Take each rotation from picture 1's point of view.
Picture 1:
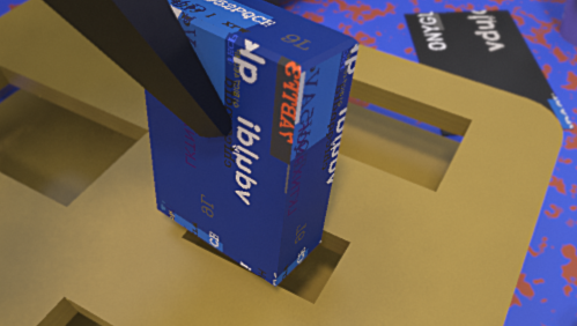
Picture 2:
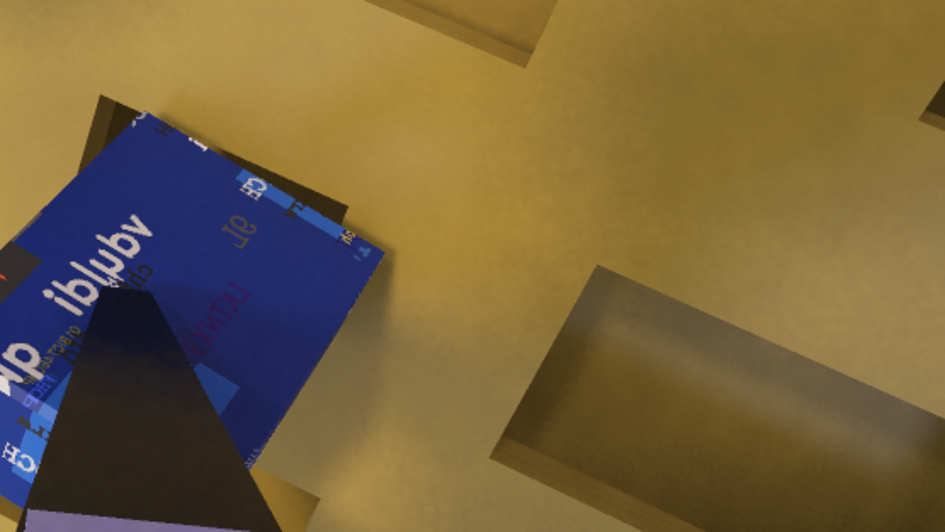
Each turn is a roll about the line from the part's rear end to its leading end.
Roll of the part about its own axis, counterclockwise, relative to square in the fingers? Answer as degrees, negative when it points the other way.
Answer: -16
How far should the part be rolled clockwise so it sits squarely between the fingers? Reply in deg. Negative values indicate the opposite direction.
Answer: -16
